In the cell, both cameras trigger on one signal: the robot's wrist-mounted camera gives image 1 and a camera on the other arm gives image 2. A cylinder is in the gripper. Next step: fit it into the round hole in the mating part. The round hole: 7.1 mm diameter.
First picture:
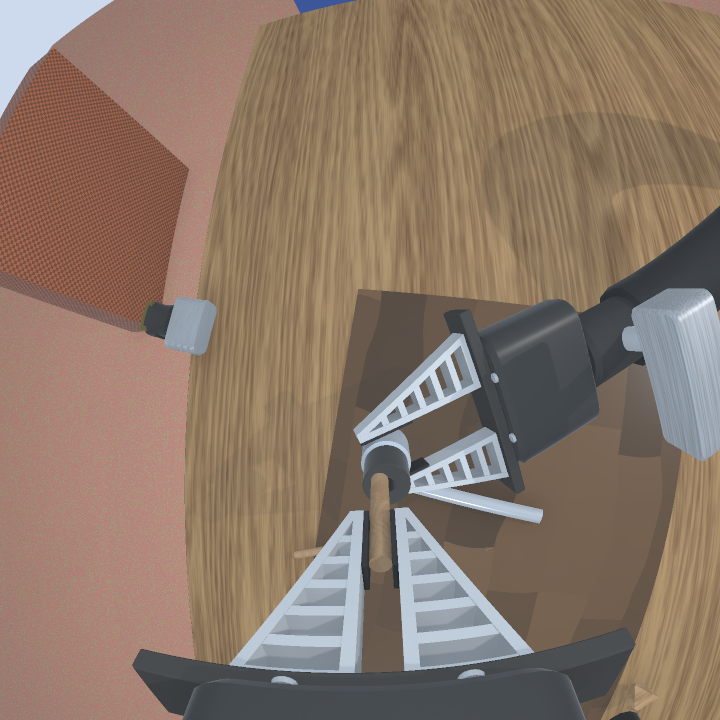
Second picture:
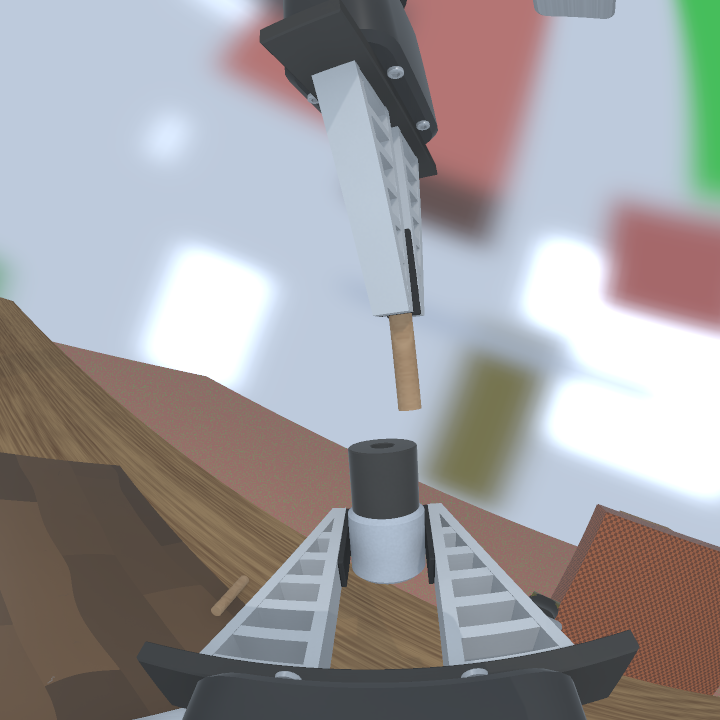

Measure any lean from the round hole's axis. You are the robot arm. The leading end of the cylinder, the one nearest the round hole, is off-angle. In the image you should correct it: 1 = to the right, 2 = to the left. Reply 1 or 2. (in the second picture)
2
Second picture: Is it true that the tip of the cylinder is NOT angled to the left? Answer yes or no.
yes
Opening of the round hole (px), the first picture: (386, 485)
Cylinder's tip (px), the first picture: (379, 480)
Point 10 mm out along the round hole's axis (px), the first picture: (387, 497)
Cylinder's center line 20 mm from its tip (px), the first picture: (380, 509)
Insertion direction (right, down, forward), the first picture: [0.05, -0.20, 0.98]
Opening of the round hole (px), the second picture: (382, 445)
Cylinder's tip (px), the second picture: (409, 409)
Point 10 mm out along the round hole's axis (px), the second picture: (380, 412)
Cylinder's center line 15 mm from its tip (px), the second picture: (404, 358)
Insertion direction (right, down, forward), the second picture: [0.07, 1.00, 0.00]
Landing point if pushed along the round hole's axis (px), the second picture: (411, 443)
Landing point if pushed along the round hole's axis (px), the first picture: (379, 468)
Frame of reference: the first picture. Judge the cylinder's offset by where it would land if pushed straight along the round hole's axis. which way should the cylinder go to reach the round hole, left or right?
right
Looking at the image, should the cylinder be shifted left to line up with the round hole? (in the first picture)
No
